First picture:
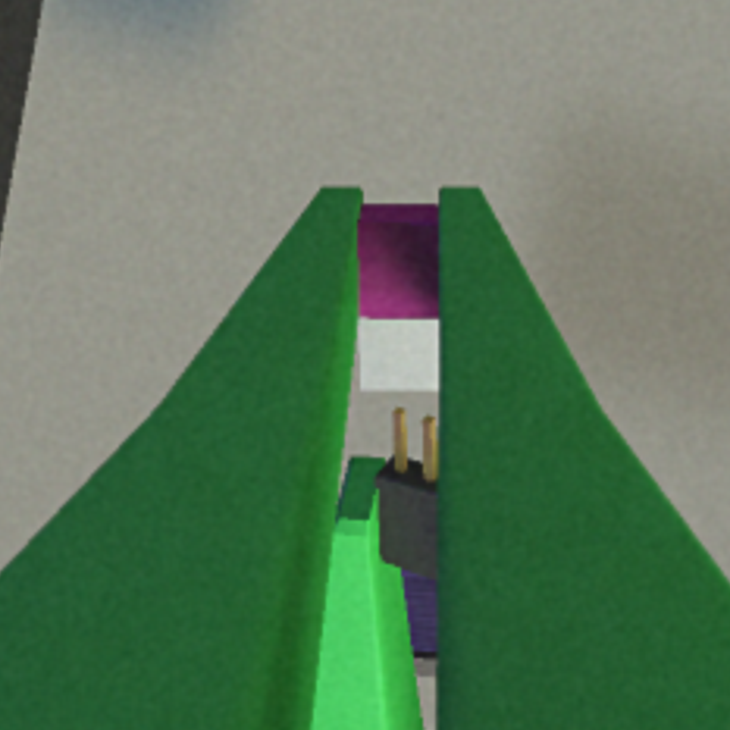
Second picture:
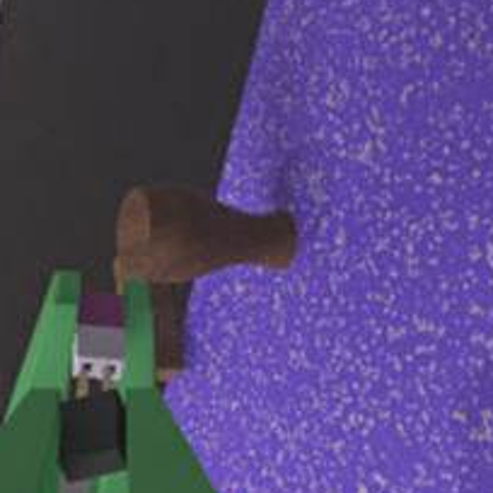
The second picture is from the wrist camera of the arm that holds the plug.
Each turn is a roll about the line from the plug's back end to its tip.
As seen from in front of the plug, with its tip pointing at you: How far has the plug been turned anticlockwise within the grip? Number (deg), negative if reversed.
-17
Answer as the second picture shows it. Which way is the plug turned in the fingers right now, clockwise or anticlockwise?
Anticlockwise
